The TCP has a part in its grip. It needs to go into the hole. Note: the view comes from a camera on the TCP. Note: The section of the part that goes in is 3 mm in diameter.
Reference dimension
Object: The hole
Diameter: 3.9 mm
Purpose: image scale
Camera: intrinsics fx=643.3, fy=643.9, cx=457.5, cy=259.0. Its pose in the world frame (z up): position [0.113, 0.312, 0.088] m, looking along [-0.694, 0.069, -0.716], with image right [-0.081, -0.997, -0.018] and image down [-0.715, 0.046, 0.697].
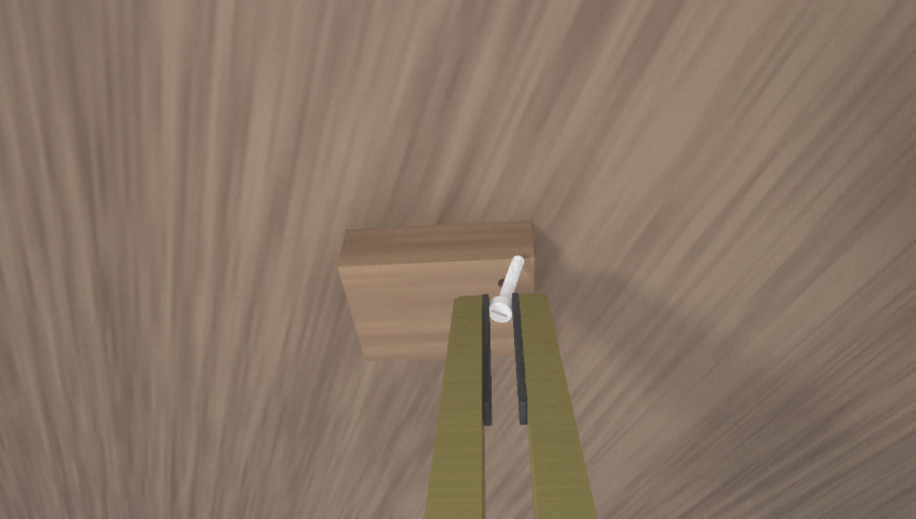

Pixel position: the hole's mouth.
(505, 283)
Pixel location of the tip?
(518, 260)
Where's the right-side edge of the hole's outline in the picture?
(512, 282)
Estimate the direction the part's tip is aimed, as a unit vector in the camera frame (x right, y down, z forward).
[0.27, -0.55, 0.79]
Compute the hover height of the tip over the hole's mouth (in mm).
2.2 mm
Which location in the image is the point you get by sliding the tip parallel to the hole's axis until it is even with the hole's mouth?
(517, 254)
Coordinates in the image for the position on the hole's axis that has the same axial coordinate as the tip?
(505, 289)
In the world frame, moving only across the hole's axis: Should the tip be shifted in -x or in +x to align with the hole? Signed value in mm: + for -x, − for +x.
10.4
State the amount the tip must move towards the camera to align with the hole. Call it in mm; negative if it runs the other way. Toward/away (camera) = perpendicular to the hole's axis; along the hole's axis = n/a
-10.4
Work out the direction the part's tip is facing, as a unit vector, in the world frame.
[-0.18, -0.24, -0.95]
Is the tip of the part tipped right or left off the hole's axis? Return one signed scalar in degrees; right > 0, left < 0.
14
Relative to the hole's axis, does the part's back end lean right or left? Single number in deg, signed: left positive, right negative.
14
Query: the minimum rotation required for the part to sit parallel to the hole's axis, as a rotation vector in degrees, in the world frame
[14, -10, 0]
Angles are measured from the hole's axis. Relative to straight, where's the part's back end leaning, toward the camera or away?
It's leaning toward the camera.
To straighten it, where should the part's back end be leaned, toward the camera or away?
It should be leaned away from the camera.
